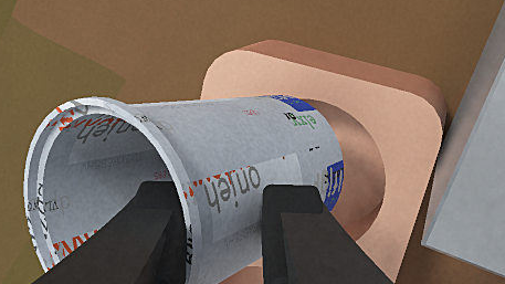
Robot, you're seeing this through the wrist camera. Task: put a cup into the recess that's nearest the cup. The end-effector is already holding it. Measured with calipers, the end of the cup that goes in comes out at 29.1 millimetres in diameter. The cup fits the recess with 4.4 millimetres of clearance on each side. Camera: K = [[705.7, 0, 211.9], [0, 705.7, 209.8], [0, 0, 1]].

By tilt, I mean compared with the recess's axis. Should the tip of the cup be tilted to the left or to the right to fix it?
The tip should be tilted to the left.

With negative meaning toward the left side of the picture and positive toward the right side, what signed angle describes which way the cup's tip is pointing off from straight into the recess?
+20°

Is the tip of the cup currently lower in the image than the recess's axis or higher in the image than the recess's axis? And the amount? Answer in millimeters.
Higher, 7 mm

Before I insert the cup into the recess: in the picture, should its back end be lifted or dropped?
Dropped

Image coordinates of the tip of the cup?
(282, 164)

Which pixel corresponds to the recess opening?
(302, 180)

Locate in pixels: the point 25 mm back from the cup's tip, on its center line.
(206, 188)

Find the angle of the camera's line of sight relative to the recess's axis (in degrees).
20°

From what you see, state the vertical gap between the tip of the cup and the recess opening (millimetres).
15 mm

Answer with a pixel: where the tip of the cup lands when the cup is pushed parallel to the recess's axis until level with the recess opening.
(297, 149)

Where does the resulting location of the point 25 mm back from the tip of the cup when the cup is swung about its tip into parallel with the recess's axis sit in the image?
(247, 198)

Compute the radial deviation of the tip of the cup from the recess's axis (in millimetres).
7 mm
